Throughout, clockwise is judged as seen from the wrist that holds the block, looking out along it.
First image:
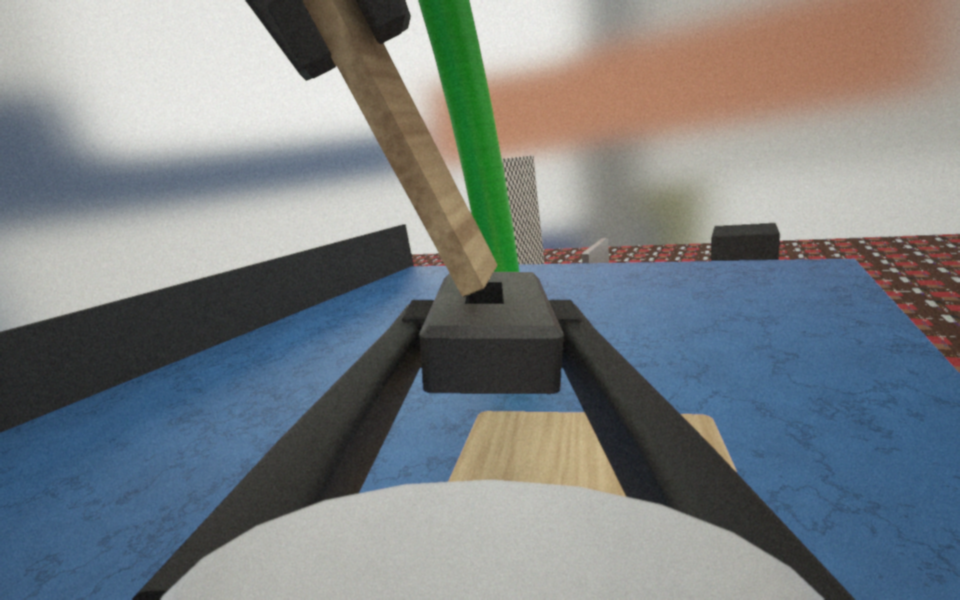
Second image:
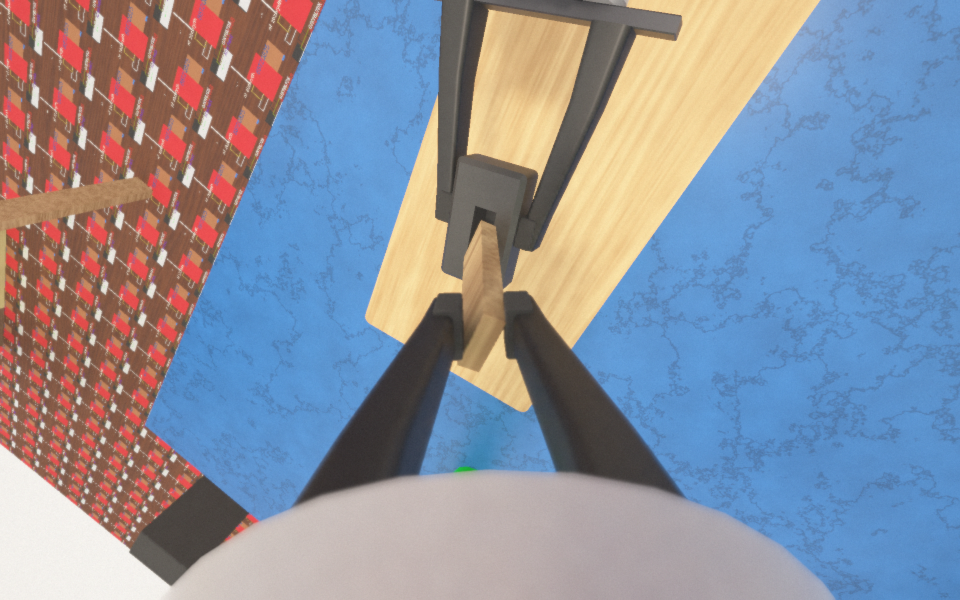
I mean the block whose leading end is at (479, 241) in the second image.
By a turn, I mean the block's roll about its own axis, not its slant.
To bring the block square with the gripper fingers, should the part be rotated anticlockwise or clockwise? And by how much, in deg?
anticlockwise, 26°
